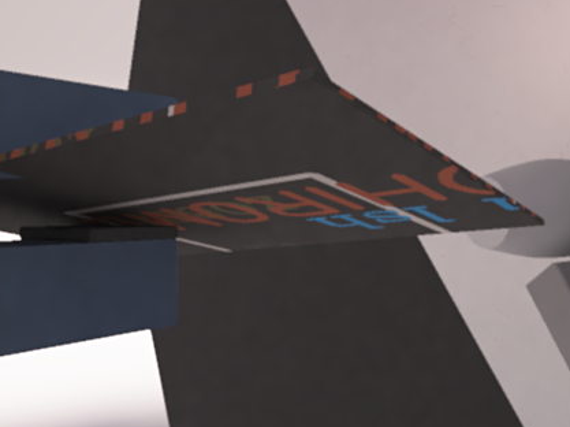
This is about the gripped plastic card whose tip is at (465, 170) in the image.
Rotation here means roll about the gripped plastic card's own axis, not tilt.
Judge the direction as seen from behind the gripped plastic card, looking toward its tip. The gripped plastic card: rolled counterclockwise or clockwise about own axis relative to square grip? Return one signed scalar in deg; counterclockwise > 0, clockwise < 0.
13
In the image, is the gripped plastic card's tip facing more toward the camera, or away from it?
toward
